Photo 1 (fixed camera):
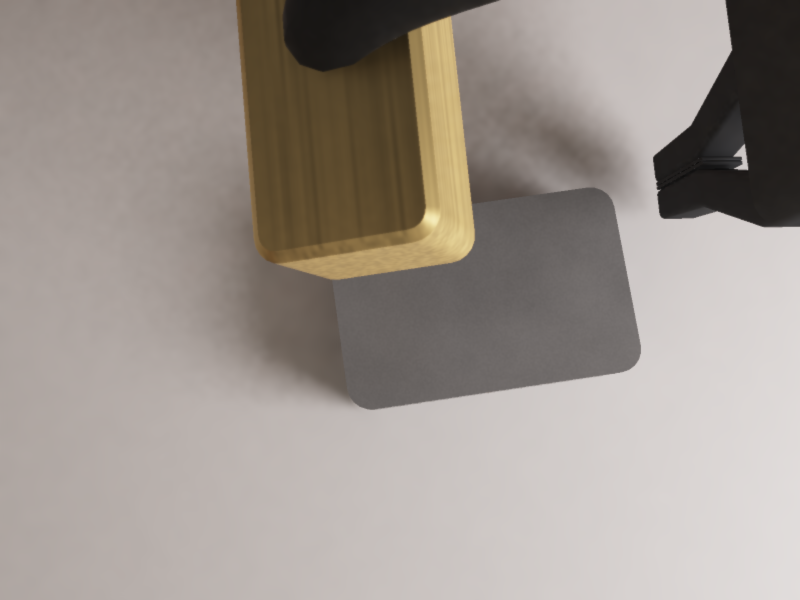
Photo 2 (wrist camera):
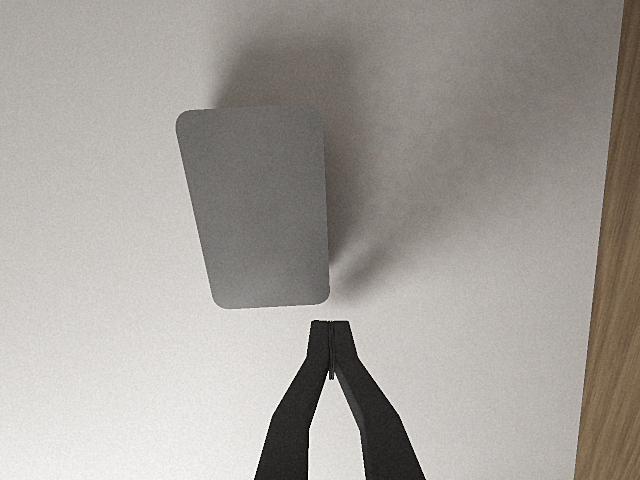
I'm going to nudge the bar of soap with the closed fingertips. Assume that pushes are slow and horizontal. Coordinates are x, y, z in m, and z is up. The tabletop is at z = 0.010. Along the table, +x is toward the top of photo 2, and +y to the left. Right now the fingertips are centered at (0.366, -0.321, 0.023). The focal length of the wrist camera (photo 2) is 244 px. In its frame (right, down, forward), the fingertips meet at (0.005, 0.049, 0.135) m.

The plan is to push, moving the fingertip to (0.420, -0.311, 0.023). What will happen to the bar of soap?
It slides, and turns counterclockwise by about 15° (seen from above).

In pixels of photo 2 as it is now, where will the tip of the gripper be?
(311, 234)

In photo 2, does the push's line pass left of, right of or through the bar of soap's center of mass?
Right of it
